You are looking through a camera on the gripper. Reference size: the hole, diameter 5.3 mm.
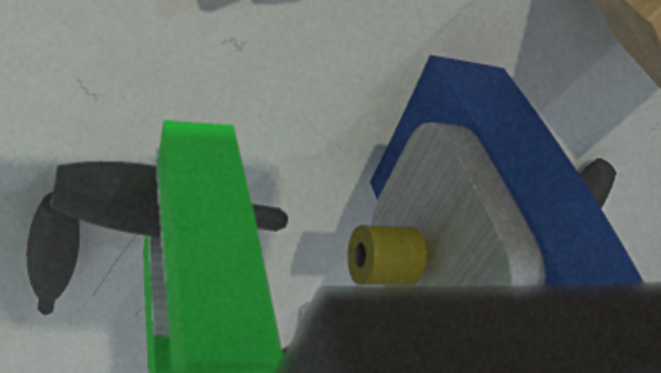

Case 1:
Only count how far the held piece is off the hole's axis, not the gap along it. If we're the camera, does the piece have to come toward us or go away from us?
toward us
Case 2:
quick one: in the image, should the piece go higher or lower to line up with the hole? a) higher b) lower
b
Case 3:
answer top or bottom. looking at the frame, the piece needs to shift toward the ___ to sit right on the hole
bottom
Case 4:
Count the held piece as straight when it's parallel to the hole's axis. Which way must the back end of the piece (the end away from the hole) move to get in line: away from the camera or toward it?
Away from the camera
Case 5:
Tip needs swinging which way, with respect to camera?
Toward the camera.
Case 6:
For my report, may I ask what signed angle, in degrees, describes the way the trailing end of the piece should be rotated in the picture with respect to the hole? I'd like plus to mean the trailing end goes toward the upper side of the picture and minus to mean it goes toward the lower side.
-5.6°
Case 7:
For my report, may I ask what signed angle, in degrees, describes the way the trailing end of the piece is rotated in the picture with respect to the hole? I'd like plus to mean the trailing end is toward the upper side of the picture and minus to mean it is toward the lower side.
+5.6°
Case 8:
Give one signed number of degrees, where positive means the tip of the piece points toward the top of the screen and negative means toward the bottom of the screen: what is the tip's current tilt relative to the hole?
-5.6
